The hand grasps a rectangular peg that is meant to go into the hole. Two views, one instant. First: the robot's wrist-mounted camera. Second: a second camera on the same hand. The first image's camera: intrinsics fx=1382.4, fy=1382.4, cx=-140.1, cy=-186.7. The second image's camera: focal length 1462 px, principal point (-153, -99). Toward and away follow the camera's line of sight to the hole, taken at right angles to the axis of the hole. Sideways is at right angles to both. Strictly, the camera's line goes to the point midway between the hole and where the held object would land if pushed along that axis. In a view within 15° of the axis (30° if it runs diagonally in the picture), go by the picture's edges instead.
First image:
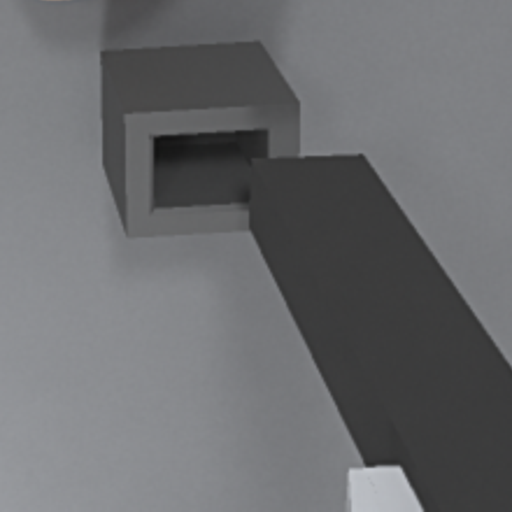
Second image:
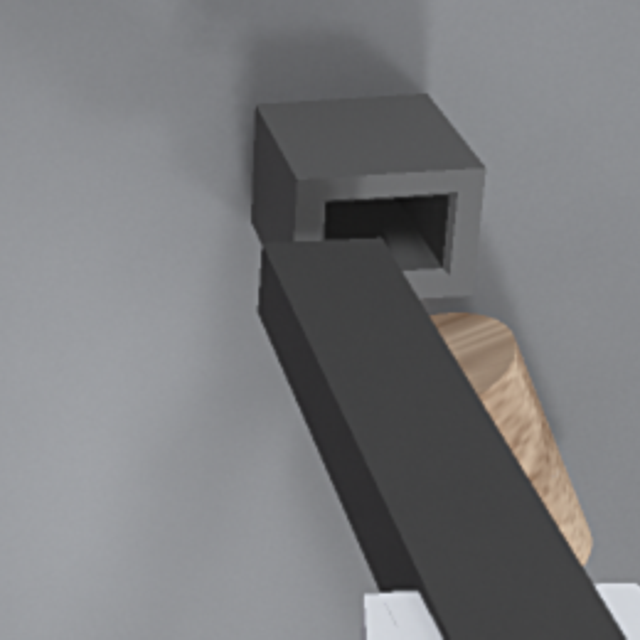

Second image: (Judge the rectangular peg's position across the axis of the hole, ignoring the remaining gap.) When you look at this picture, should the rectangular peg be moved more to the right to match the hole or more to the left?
right
